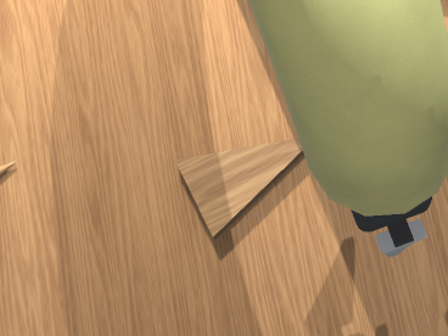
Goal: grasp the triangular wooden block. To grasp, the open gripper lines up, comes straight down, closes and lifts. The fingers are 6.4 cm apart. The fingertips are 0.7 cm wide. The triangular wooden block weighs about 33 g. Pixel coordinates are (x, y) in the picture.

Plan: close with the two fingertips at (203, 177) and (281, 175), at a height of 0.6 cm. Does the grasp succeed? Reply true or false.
false
